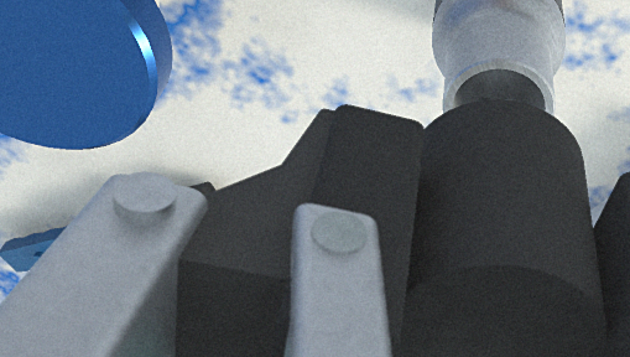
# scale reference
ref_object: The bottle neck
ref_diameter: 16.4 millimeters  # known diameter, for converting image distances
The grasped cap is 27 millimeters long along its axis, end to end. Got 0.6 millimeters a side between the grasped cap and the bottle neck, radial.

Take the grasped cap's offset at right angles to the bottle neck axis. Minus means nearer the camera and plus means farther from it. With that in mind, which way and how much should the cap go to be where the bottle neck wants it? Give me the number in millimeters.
+2 mm
